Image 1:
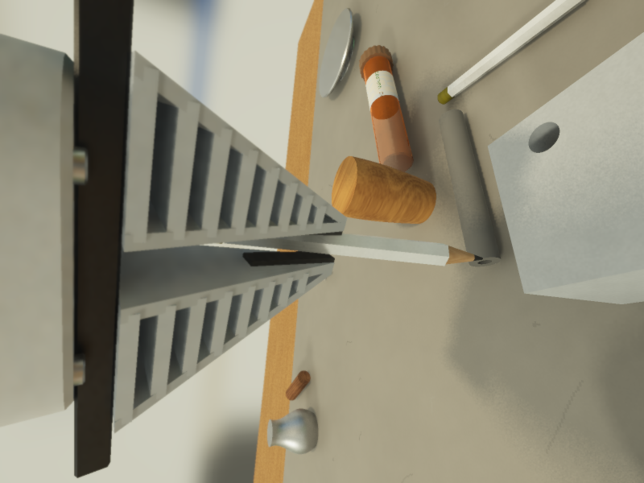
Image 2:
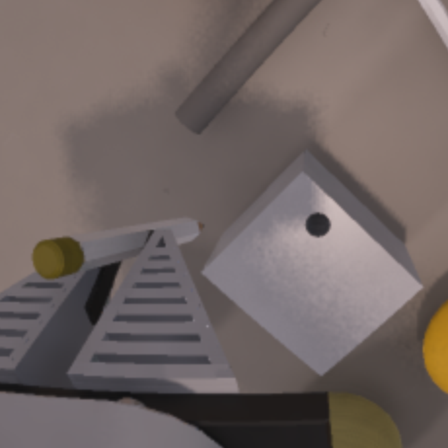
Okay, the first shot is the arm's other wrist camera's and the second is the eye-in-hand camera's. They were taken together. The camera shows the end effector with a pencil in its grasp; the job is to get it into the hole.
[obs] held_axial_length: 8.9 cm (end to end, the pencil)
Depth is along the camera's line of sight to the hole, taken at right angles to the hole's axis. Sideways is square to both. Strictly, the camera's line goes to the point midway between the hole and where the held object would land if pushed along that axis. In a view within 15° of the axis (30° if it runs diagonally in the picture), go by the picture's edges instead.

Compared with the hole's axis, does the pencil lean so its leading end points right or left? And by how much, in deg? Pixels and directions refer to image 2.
Right, 11 degrees
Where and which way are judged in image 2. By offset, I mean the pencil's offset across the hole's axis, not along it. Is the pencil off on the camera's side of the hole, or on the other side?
the other side
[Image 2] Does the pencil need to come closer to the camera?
Yes.
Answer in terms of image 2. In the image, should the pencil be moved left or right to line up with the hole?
Right
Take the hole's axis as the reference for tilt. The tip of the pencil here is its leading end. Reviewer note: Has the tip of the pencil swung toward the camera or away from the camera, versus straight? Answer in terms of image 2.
The tip has swung 9° away from the camera.
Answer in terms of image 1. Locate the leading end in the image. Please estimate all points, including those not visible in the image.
[482, 258]
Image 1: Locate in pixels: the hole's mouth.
[543, 137]
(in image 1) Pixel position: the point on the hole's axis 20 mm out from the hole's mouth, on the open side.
[488, 117]
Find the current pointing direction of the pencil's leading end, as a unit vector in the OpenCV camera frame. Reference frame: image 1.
[0.99, 0.11, 0.09]
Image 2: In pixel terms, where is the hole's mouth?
[318, 225]
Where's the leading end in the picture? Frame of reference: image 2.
[203, 225]
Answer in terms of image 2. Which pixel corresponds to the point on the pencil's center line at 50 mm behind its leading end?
[135, 240]
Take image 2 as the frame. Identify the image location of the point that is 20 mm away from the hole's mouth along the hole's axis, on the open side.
[317, 244]
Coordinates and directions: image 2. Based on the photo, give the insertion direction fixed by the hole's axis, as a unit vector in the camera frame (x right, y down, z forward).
[0.02, -0.19, 0.98]
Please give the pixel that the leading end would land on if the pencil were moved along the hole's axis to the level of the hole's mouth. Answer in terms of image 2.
[203, 225]
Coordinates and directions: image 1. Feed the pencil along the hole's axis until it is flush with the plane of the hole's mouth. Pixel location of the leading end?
[482, 258]
